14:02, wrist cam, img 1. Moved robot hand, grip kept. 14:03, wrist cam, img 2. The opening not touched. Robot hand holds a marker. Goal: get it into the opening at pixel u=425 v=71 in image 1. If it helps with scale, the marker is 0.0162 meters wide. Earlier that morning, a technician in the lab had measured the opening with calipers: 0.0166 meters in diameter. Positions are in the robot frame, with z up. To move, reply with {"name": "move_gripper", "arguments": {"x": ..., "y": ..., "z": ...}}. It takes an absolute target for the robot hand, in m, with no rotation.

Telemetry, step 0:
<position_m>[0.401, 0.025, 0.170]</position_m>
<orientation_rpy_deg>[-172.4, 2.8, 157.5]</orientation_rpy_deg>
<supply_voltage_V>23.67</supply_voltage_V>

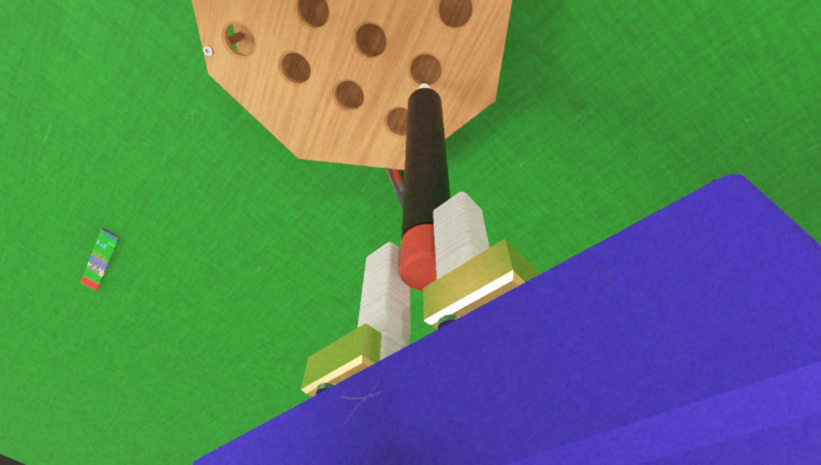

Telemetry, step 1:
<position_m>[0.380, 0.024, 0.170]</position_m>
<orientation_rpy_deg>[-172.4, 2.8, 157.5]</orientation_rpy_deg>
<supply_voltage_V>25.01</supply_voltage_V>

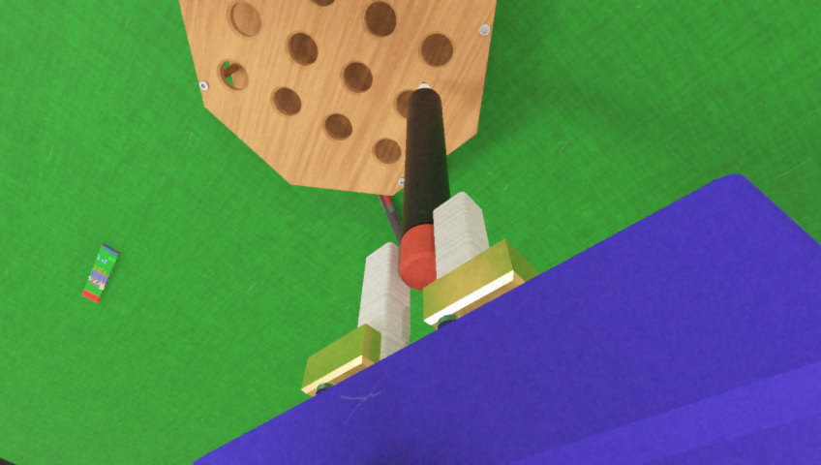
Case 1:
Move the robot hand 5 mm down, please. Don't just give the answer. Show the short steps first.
Now at [0.380, 0.024, 0.170]
Move by [0.000, 0.000, -0.005]
x: 0.380 + 0.000 = 0.380
y: 0.024 + 0.000 = 0.024
z: 0.170 - 0.005 = 0.165
Final answer: {"name": "move_gripper", "arguments": {"x": 0.380, "y": 0.024, "z": 0.165}}

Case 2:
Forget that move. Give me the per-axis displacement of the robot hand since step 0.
[-0.021, -0.001, 0.000]
